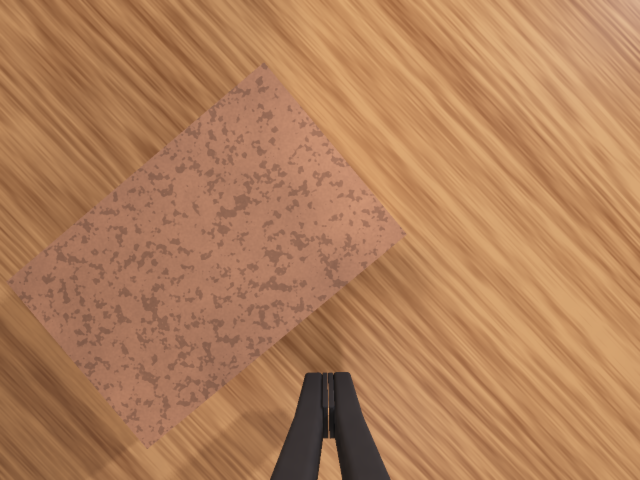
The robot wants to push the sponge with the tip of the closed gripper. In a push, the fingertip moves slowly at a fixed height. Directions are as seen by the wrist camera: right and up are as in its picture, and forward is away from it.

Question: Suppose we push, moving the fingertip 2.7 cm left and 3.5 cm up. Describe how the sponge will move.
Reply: It slides along with almost no turn.
